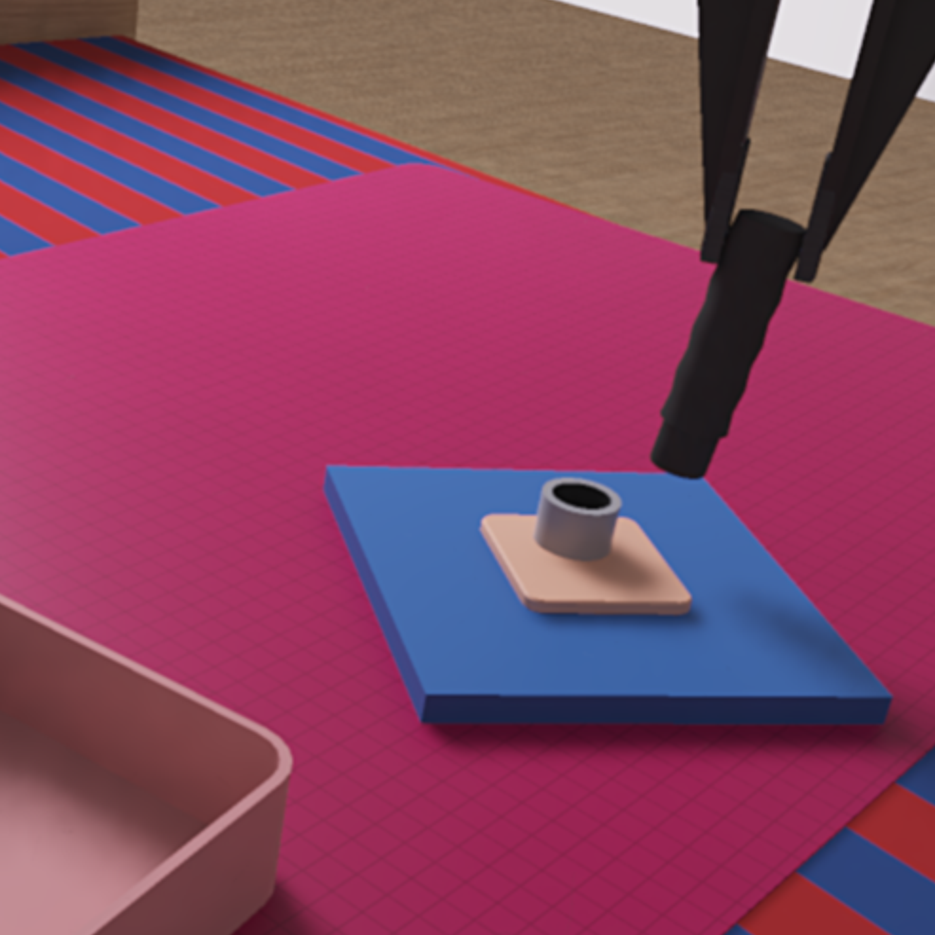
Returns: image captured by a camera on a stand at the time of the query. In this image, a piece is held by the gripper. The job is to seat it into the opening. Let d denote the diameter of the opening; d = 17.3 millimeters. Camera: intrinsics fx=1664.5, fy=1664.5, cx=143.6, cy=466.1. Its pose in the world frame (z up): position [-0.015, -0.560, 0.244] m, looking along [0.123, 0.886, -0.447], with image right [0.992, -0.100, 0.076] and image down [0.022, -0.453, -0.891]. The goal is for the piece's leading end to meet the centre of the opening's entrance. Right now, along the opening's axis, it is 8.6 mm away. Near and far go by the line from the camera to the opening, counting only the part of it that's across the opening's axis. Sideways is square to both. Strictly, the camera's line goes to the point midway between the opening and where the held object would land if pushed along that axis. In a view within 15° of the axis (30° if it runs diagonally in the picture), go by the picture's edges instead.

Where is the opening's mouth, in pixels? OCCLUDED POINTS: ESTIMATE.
[581, 495]
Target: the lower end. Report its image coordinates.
[676, 466]
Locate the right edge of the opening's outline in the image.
[611, 502]
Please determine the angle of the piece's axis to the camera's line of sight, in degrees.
70
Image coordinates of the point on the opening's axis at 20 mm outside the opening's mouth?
[595, 434]
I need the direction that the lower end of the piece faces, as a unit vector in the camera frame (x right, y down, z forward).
[-0.20, 0.88, 0.43]
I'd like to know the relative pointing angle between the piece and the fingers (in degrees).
6
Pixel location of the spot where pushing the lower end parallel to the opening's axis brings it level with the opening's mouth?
[670, 492]
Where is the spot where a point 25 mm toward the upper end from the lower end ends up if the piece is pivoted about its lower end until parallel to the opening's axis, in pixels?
[696, 389]
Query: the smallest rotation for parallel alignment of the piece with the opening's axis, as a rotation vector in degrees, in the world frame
[0, -7, 0]
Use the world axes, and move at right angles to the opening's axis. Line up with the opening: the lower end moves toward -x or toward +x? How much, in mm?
29 mm -x
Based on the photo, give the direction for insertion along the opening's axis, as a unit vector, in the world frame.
[0.00, 0.00, -1.00]
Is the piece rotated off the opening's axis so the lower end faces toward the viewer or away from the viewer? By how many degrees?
3° toward
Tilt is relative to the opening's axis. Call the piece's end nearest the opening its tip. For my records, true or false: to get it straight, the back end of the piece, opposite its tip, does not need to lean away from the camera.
True
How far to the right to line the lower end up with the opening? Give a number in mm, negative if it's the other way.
-24
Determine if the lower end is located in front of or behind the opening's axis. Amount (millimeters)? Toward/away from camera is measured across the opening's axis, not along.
15 mm behind
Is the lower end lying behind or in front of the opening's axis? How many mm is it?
15 mm behind
